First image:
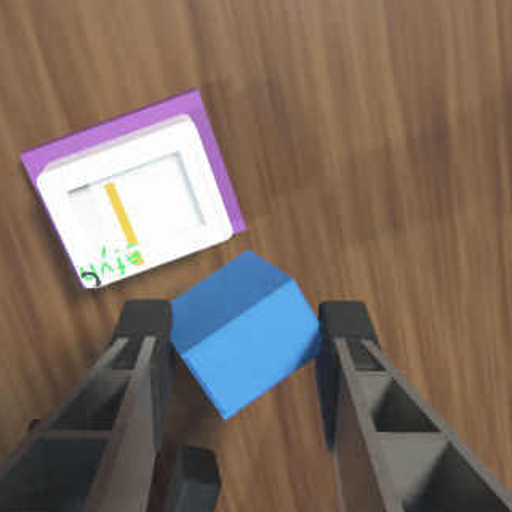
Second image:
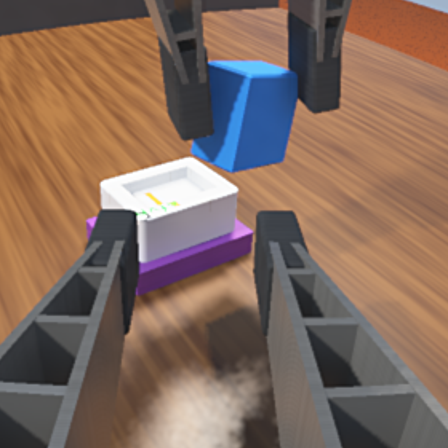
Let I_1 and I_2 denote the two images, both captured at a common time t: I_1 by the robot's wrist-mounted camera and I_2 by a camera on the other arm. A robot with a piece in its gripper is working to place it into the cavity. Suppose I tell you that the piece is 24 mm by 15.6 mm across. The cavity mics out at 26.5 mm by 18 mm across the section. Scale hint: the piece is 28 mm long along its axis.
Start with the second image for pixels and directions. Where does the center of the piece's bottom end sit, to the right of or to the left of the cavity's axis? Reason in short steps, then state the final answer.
Leading end at [238, 159], cavity at [168, 185]
Gap along the axis ≈ 16.8 mm
Pushed straight in, it lands at [234, 208]
Its miss has a component of 66.6 px to the right
Scale that way ≈ 3.19 px/mm
Offset = 66.6 / 3.19 = 20.9 mm
=> Right
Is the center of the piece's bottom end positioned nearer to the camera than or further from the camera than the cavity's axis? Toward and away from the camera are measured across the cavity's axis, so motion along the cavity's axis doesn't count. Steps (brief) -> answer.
The second image: leading end at [238, 159], cavity at [168, 185]
The first image: leading end at [218, 309], cavity at [137, 208]
Let g be the gap along the axis, d the offset away from the second image's camera, and s the offset to the right in the second image
s ≈ 20.9 mm
In the second image it looks 7.8 mm out along the axis: 0.88 g + 0.48 d - 0.03 s = 7.8
In the first image it looks 20.9 mm out along the axis: 0.23 g - 0.95 d + 0.22 s = 20.9
Solving: g = 16.7 mm, d = -13.1 mm
=> Nearer
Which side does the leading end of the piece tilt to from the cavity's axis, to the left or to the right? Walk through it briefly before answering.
Leading end at [238, 159]
20 mm back along its center line: [251, 93]
If it were straight, that would be at [242, 94]
The difference has a component of 9.7 px to the right
At about 3.59 px/mm, that's 9.7 / 3.59 = 2.7 mm
Its rear end leans asin(2.7 / 20) = 8° that way, so its leading end points to the left
=> Left
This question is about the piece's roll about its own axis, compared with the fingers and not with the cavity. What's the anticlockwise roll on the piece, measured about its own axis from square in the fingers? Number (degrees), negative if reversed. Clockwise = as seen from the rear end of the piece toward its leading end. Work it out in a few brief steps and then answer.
Across its leading end, its midline runs from [220, 151] to [256, 167]
Square in the fingers, that would run from [230, 151] to [245, 168]
So it's rolled about 31° anticlockwise
=> 31
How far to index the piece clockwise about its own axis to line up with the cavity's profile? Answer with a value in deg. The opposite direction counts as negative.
11
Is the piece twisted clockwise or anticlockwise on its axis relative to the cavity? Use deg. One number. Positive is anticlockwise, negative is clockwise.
11
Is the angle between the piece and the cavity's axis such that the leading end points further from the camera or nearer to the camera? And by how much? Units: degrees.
7° nearer
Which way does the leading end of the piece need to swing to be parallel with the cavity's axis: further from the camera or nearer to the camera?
Further
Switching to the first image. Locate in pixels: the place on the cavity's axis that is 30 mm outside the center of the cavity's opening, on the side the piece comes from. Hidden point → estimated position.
[137, 246]
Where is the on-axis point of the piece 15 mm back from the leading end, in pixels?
[239, 330]
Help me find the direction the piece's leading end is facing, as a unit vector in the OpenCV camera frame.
[-0.30, -0.28, 0.91]
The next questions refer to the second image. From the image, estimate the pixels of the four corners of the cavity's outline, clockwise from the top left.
[119, 184], [187, 165], [218, 187], [147, 208]
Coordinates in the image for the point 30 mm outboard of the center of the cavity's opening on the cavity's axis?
[169, 98]
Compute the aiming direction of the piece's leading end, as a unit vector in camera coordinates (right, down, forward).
[-0.17, 0.90, 0.41]
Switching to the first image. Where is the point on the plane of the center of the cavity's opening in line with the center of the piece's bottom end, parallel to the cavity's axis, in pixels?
[211, 283]
